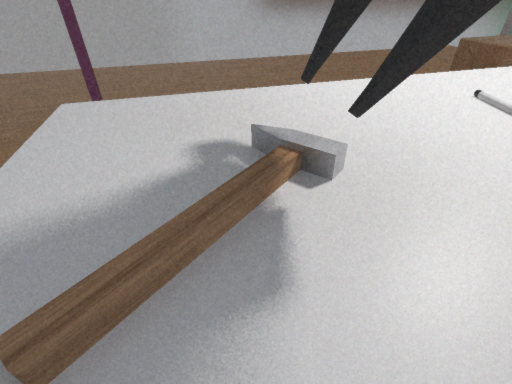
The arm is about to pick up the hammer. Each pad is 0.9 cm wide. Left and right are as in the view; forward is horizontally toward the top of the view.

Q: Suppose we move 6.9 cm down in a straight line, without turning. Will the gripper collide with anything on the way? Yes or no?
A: Yes
